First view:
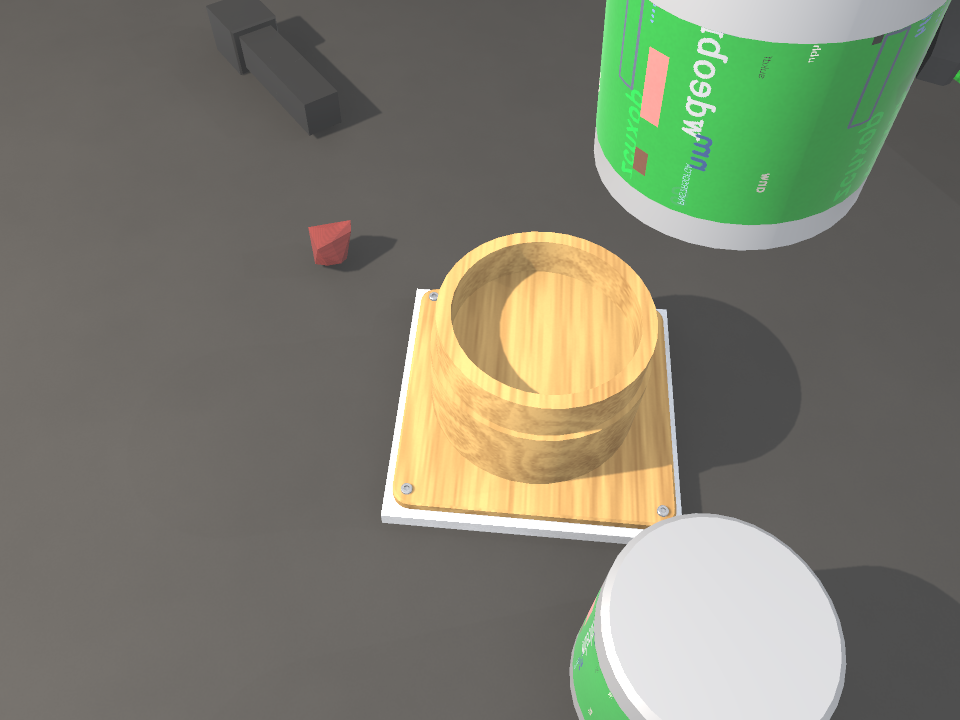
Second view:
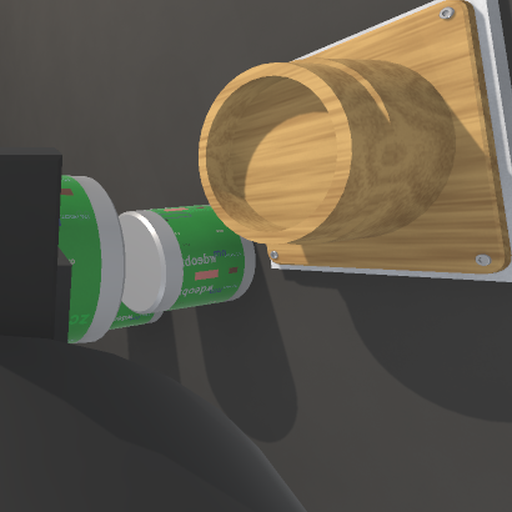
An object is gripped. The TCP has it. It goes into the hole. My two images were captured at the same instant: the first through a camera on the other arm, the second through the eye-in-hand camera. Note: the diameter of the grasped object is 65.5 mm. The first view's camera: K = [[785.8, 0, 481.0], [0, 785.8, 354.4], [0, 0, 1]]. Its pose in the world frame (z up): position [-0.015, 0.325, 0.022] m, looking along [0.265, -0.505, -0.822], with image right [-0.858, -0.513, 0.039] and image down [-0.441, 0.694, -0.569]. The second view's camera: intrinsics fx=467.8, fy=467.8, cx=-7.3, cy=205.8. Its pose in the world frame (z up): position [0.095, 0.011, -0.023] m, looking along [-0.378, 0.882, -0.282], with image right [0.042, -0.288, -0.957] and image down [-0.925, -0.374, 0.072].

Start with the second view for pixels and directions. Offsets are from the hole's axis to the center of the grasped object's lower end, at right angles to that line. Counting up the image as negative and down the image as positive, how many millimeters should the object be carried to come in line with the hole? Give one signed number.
-36.5 mm
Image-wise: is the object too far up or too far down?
Too far down
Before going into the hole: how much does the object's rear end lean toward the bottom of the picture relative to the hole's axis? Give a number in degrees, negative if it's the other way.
-5
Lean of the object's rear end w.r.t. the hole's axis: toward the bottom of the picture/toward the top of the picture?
Up
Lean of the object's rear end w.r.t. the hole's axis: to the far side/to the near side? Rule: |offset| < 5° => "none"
none
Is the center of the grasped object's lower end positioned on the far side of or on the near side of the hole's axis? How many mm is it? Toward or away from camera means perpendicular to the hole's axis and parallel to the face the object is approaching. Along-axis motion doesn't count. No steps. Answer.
Far side, 10.4 mm
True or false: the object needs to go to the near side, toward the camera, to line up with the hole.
True
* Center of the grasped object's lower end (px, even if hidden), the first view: (724, 158)
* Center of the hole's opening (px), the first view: (546, 313)
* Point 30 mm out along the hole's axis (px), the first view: (557, 255)
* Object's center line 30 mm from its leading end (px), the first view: (752, 53)
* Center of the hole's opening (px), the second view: (261, 155)
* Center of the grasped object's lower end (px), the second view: (84, 257)
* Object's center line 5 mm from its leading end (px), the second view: (73, 257)
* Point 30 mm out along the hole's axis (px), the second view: (203, 158)
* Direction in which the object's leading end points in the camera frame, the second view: [0.96, 0.02, 0.26]
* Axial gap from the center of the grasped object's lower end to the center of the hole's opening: 83.3 mm
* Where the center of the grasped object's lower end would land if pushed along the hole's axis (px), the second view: (250, 238)
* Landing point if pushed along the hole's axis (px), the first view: (652, 348)
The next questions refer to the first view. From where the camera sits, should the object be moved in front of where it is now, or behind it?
behind
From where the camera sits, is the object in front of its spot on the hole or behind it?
in front
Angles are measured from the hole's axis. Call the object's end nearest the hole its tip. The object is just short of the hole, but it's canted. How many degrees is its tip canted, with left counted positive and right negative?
-5°
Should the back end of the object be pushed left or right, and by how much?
Right, 5°
